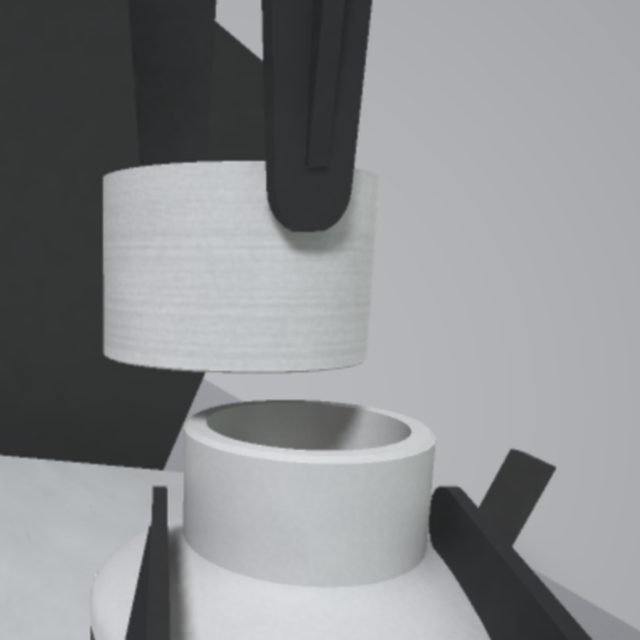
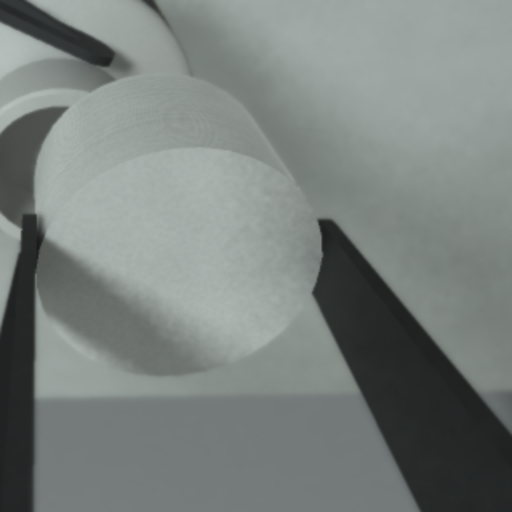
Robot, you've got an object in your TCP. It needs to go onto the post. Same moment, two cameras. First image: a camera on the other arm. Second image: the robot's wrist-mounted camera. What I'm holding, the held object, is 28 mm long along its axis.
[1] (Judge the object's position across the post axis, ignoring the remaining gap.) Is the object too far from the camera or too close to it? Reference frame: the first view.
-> Too far from the camera, by 12.2 mm.
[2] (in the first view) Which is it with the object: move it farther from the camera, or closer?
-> Move it closer to the camera, 12.2 mm.
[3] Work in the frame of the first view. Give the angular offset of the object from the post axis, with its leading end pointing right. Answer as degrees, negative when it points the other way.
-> 0
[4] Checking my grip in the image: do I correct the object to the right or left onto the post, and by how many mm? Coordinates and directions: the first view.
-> Right, 11.8 mm
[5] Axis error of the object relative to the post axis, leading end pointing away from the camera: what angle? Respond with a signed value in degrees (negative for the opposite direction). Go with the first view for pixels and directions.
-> -1
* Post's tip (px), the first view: (305, 423)
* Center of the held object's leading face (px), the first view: (233, 354)
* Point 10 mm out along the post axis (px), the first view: (308, 358)
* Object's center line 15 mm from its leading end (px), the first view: (236, 263)
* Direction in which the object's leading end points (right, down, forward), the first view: [-0.01, 0.98, 0.20]
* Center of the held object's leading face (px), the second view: (150, 180)
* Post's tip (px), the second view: (60, 175)
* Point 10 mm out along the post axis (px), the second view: (61, 201)
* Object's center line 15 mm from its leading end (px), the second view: (163, 225)
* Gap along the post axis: 8.7 mm
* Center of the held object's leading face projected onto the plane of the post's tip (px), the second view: (143, 159)
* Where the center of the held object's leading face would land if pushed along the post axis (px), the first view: (232, 404)
